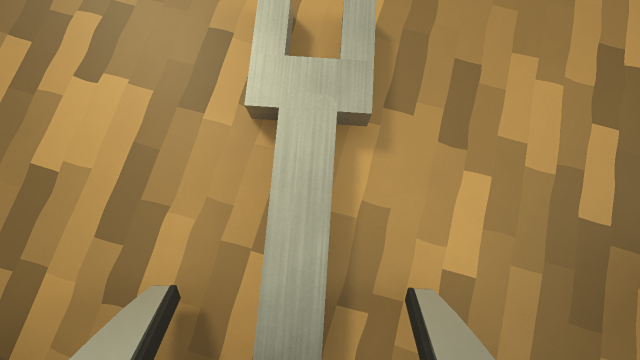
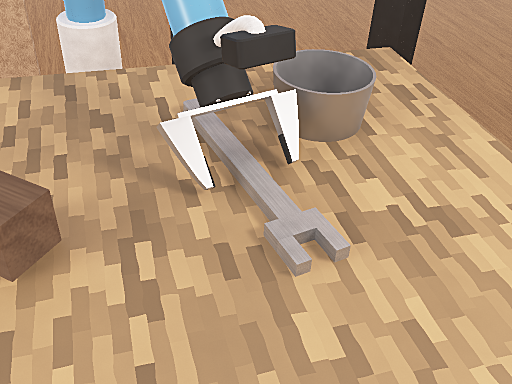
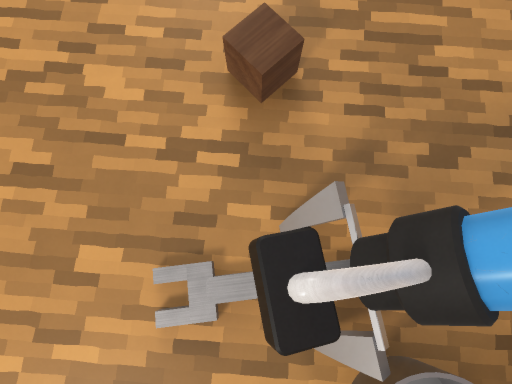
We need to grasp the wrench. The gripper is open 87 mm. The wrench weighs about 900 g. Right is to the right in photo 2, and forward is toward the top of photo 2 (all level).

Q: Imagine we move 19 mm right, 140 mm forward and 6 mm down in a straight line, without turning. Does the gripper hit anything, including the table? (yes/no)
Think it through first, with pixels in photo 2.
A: Path of the gripper's tip: (253, 175) to (268, 111)
Height above the table: 10 mm to 4 mm
After 6 mm, a finger hits the pan at (289, 91).
Answer: yes
